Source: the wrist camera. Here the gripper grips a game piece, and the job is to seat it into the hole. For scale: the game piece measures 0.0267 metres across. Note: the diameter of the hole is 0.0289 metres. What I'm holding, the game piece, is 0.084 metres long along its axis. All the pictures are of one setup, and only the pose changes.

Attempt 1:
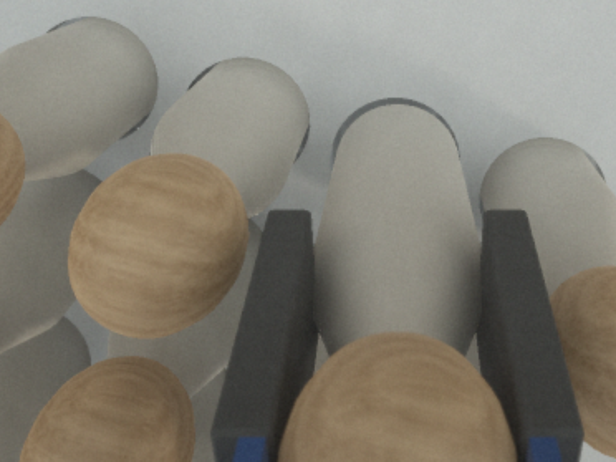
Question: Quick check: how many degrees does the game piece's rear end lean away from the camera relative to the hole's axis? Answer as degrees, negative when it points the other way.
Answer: 0.0

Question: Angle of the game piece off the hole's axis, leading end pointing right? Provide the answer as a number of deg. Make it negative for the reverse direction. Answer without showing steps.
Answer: 0.0
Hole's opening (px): (395, 160)
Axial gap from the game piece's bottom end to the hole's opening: 2.5 mm

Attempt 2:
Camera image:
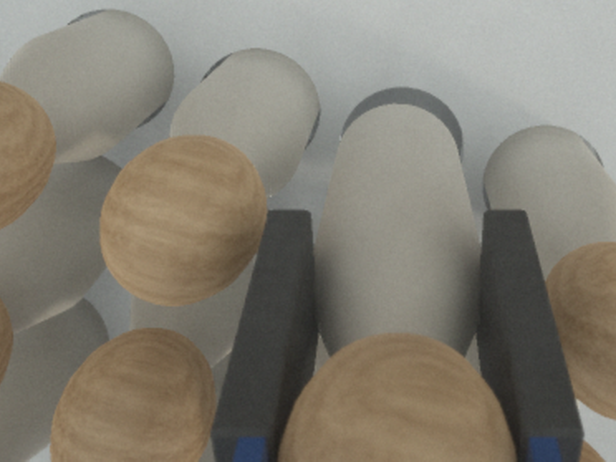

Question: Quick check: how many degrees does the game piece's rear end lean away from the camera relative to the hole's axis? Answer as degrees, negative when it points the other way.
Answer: 0.2

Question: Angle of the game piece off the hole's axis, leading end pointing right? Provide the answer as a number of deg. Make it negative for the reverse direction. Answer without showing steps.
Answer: 0.0
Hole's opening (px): (401, 147)
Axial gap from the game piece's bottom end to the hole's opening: 8.2 mm

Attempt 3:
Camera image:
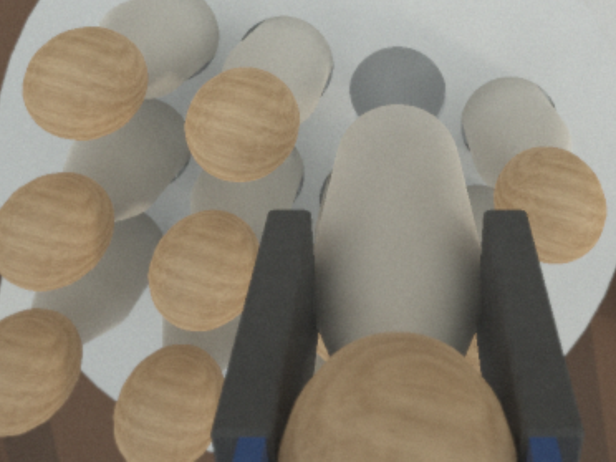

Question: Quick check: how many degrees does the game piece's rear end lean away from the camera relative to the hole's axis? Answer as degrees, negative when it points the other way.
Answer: 0.0

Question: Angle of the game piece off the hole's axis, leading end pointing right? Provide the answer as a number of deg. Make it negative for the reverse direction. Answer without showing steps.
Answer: 0.0
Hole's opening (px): (397, 94)
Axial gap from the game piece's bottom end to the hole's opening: 47.0 mm

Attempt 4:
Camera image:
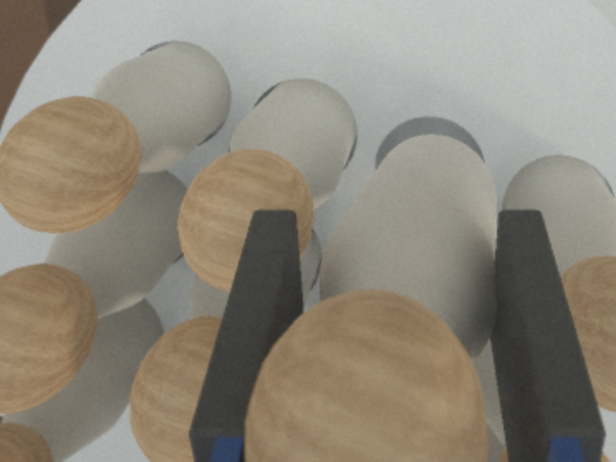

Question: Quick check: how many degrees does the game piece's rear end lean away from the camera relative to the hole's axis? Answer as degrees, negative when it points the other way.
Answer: -6.1

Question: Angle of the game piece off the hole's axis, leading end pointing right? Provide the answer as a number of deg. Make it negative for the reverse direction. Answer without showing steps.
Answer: 5.6
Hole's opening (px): (429, 171)
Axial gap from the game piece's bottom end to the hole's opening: 24.7 mm

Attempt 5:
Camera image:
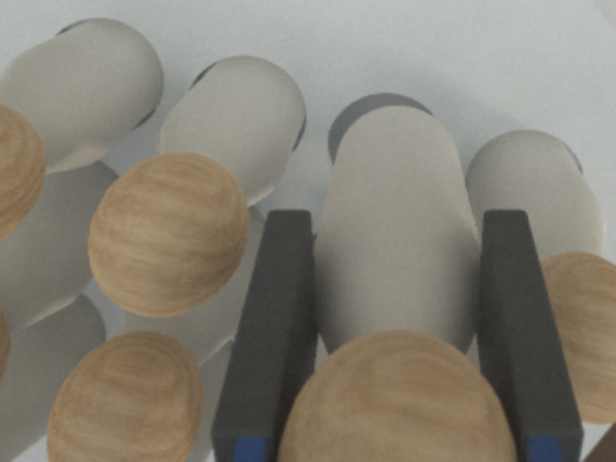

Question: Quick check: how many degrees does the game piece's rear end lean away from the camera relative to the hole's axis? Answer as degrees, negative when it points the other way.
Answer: -2.8

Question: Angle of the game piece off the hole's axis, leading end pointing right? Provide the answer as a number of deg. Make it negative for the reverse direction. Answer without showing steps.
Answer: 0.1
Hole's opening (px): (386, 150)
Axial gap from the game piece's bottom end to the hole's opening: 12.2 mm

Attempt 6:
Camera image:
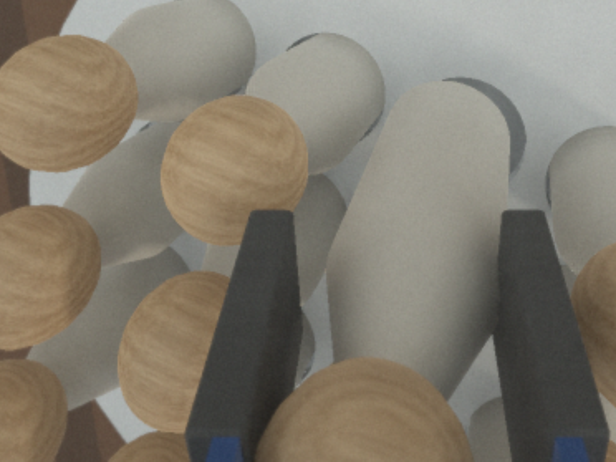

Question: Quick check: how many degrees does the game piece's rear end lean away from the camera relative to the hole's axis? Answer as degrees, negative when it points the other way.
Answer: 9.4

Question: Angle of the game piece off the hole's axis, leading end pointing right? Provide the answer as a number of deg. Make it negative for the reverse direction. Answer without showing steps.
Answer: -3.8
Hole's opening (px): (463, 137)
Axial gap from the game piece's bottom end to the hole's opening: 11.7 mm

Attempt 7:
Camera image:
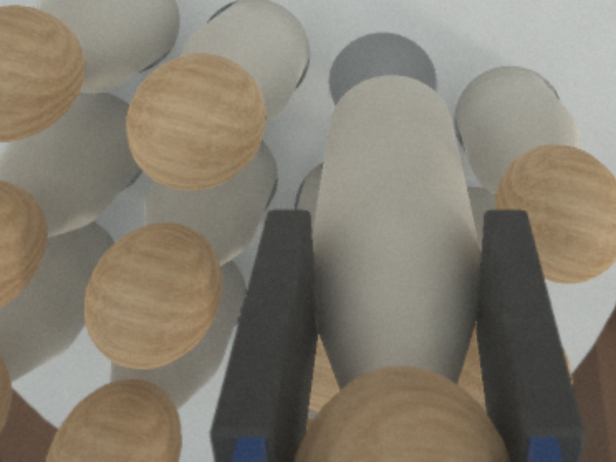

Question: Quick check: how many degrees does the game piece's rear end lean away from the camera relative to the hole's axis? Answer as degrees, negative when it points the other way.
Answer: 9.6

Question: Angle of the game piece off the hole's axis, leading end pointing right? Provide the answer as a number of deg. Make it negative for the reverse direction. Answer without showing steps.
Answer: -0.3
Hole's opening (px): (382, 86)
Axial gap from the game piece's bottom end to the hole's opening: 27.5 mm

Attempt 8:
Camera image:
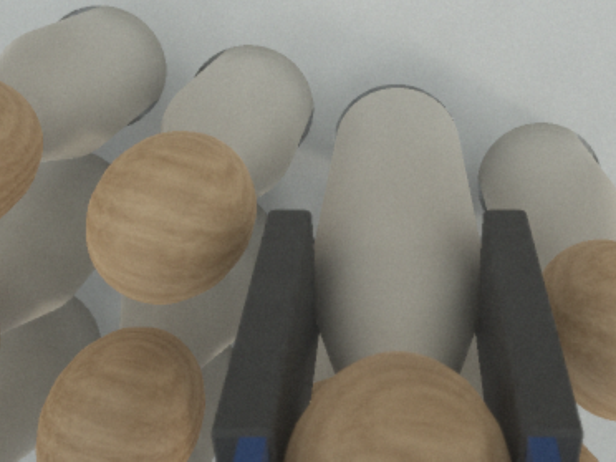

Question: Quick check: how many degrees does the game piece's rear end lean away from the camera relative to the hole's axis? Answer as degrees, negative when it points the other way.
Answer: 5.5

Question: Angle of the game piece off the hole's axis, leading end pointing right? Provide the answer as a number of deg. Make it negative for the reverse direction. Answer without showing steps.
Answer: 0.0
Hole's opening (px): (395, 145)
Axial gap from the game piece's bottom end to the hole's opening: 7.1 mm
